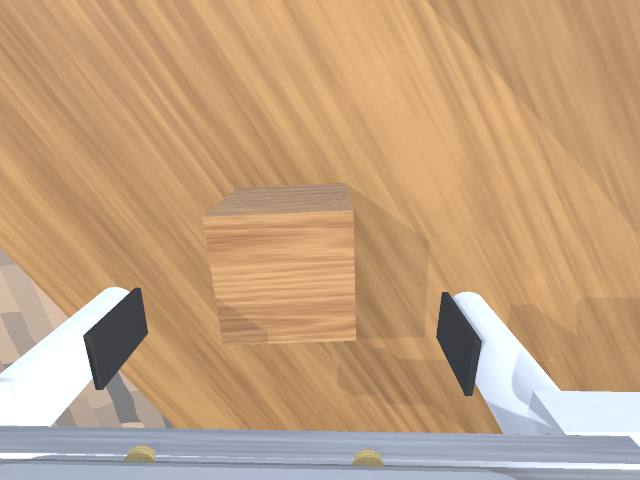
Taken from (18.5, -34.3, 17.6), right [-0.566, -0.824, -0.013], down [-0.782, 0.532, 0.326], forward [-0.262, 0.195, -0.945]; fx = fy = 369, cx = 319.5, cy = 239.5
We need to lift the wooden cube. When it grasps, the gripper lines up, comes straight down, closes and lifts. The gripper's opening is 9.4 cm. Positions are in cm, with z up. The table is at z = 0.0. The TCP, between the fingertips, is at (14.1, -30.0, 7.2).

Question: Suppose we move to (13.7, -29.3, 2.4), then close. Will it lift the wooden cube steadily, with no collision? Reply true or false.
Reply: true

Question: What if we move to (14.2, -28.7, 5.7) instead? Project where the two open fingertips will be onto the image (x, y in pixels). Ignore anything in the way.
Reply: (135, 307) and (393, 310)

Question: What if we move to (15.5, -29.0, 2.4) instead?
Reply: (156, 243) and (370, 246)

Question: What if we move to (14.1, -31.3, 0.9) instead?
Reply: (226, 230) and (424, 232)

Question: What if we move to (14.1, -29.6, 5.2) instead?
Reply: (162, 288) and (415, 292)

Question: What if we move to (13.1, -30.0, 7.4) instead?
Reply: (161, 336) and (455, 340)

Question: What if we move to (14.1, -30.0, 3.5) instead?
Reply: (186, 265) and (412, 268)

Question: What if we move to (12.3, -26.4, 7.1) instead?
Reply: (106, 395) and (371, 399)

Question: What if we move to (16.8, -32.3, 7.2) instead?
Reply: (139, 204) and (463, 208)
